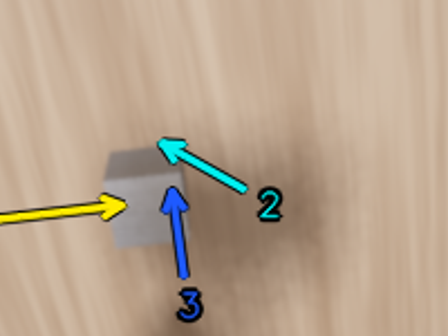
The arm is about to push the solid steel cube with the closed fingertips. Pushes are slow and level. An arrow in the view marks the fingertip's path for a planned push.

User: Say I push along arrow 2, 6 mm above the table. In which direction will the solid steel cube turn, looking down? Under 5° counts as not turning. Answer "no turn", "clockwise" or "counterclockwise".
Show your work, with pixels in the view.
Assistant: The push goes from [243, 189] to [163, 143].
In the view, it goes mostly left.
The center of mass is at [148, 194]. Projected to the push's height, it's at [149, 188].
The push's line passes above the center of mass.
Pushing left, above the center of mass, turns it counterclockwise.
Answer: counterclockwise
